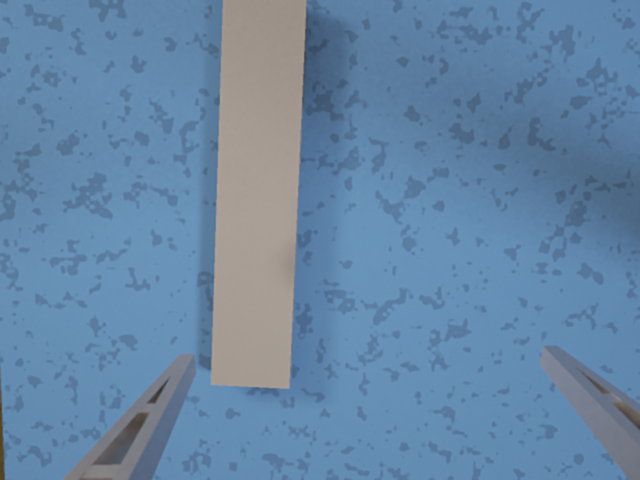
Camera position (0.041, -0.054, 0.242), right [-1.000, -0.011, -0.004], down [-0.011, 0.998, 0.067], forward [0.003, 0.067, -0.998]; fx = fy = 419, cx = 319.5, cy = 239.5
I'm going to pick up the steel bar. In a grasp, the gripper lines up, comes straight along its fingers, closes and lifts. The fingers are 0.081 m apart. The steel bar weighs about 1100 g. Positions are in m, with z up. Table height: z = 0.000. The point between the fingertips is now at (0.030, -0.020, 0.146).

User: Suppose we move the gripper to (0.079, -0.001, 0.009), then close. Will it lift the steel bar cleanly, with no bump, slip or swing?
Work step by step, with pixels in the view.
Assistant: Open fingertips: (181, 307) and (324, 304)
Their height above the table: 0.009 m
Way in: clear.
The fingers overlap it by 0.007 m from their tips.
Width at the pads: 0.043 m
Once gripped, the pads press on it about 5° from head-on.
Weight: about 1100 g
Center of mass: (259, 196)
That's more twist than the pads can resist.
Answer: No

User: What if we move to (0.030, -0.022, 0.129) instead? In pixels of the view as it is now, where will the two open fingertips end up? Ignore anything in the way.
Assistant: (213, 332) and (508, 326)

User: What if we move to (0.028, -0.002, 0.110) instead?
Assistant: (235, 375) and (486, 370)

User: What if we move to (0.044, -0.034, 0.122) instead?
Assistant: (169, 285) and (449, 278)
